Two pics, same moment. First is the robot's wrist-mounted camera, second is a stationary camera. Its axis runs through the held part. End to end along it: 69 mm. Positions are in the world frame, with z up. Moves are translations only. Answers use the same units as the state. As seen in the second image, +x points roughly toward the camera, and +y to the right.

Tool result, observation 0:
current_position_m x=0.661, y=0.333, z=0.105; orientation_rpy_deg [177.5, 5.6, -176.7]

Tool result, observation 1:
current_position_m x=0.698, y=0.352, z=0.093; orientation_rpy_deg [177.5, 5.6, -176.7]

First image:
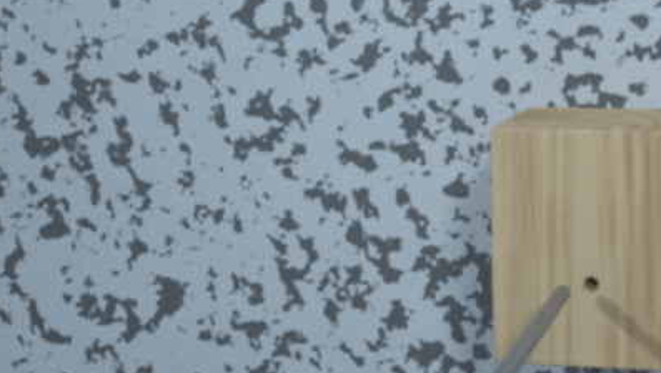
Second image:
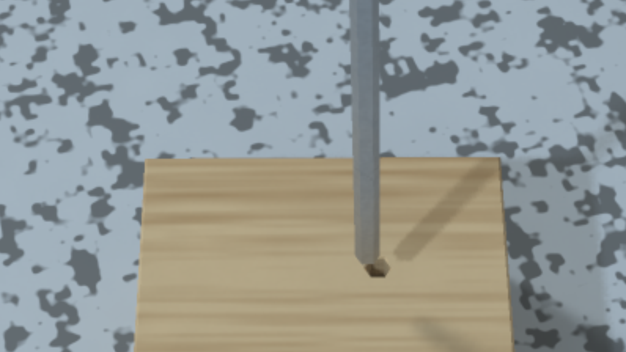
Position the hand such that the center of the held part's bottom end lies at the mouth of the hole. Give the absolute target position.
x=0.694, y=0.353, z=0.085

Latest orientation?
[177.5, 5.6, -176.7]

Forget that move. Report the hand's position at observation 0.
x=0.661, y=0.333, z=0.105
